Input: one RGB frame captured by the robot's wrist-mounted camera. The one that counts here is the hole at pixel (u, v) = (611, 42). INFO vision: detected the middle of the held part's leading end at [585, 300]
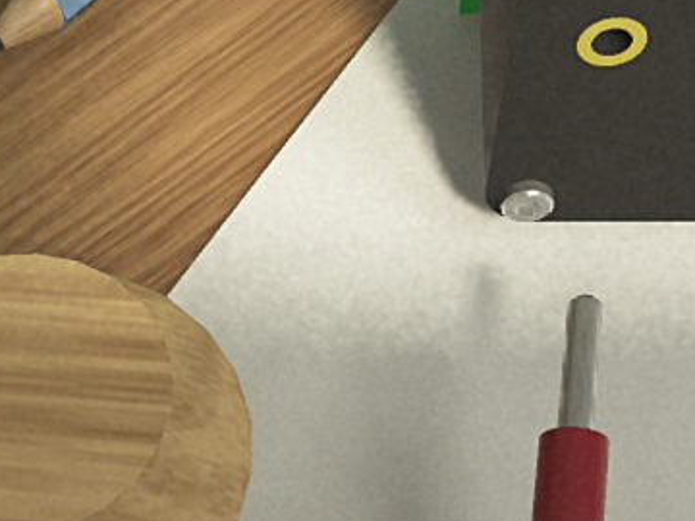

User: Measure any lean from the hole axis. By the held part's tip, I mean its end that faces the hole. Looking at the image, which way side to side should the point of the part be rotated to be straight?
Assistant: Left

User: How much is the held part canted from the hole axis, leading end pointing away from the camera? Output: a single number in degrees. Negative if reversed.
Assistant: -3

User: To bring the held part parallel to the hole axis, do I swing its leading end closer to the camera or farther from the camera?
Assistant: farther

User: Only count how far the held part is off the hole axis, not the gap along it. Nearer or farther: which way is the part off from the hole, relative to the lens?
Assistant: Farther

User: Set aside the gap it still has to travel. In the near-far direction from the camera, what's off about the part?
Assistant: It's too far from the camera.

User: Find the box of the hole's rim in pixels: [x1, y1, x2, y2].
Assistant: [590, 27, 633, 56]

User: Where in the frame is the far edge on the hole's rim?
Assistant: [612, 55]

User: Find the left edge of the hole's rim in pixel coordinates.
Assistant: [590, 45]

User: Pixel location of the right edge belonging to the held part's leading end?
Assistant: [597, 300]

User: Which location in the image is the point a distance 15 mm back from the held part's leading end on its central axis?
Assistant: [576, 416]

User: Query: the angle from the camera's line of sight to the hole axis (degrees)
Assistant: 48

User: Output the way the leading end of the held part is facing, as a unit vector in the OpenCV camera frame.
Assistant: [0.17, -0.93, 0.33]

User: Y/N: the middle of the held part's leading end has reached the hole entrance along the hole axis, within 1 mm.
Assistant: no

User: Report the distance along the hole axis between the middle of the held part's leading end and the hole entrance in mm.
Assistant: 25.2 mm

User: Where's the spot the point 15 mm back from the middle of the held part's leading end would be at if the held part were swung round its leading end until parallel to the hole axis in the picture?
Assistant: [592, 413]

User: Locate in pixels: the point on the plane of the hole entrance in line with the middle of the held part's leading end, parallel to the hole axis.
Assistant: [574, 128]

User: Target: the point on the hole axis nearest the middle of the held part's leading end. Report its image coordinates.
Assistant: [626, 222]

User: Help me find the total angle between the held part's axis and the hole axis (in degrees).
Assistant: 8
